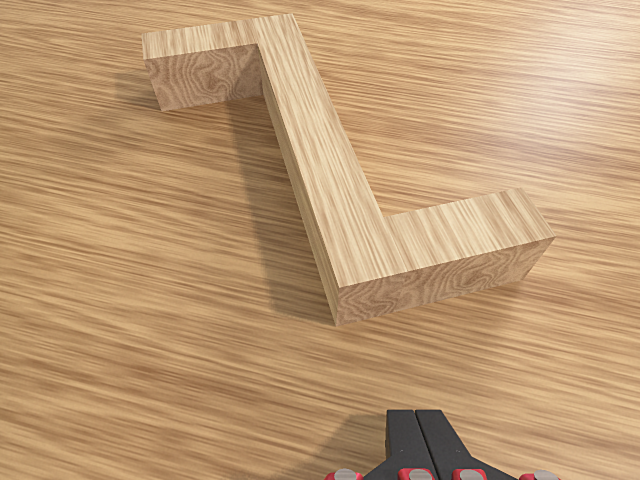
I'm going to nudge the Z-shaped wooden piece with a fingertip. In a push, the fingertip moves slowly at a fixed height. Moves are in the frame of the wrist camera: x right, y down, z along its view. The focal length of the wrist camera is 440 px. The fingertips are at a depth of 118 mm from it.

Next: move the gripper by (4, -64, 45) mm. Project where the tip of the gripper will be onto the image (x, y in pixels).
(398, 203)

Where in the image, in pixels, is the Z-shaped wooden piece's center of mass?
(310, 142)

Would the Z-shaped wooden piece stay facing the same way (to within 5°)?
No.
